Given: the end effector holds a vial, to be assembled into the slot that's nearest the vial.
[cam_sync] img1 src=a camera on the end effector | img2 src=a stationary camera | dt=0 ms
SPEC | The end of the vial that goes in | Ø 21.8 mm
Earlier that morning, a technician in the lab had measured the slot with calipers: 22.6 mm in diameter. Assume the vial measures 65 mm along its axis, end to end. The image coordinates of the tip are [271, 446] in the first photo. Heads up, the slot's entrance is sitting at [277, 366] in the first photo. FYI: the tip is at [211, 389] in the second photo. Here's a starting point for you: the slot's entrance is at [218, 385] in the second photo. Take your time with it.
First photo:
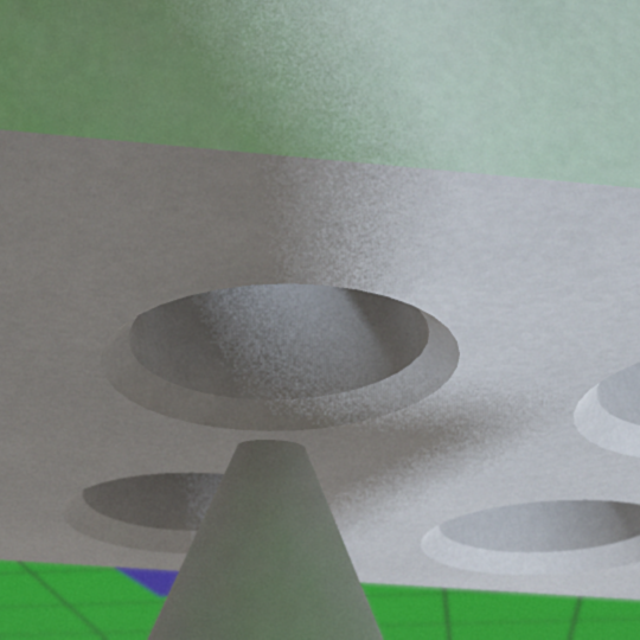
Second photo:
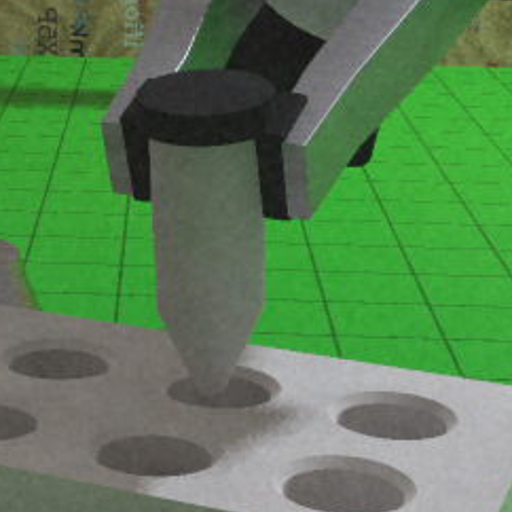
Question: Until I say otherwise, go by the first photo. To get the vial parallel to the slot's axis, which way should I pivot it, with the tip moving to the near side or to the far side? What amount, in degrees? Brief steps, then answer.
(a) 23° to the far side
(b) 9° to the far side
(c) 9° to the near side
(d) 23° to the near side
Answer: Tip at [271, 446]
10 mm back along its center line: [268, 572]
If it were straight, that would be at [274, 568]
The difference has a component of 5.2 px to the far side
At about 3.48 px/mm, that's 5.2 / 3.48 = 1.5 mm
Its tail end leans asin(1.5 / 10) = 9° that way, so its tip points to the near side
=> b
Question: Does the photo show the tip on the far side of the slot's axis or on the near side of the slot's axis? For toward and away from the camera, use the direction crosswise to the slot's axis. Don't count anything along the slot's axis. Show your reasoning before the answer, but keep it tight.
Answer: The first photo: tip at [271, 446], slot at [277, 366]
The second photo: tip at [211, 389], slot at [218, 385]
Let g be the gap along the axis, d the offset away from the first photo's camera, and s the offset to the right in the first photo
s ≈ -0.7 mm
In the first photo it looks 6.5 mm out along the axis: 0.91 g + 0.41 d = 6.5
In the second photo it looks -1.0 mm out along the axis: 0.93 g - 0.36 d - 0.03 s = -1.0
Solving: g = 2.7 mm, d = 9.8 mm
=> Far side
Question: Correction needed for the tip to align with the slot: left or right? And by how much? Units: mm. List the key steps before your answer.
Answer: Tip at [271, 446], slot at [277, 366]
Gap along the axis ≈ 2.7 mm
Pushed straight in, it lands at [270, 415]
Its miss has a component of 8.5 px left
Scale that way ≈ 12.81 px/mm
Offset = 8.5 / 12.81 = 0.7 mm
=> 0.7 mm right
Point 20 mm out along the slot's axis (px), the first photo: [285, 635]
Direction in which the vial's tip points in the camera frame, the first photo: [0.06, -0.95, 0.32]
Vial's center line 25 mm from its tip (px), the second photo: [209, 281]
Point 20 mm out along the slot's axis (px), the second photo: [223, 296]
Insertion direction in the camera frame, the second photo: [-0.02, 0.92, 0.38]
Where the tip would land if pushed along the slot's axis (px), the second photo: [211, 401]
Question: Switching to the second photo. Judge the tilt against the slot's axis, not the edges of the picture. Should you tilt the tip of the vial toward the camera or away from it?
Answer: toward
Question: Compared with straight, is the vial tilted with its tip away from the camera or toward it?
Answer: It's tilted with its tip away from the camera.
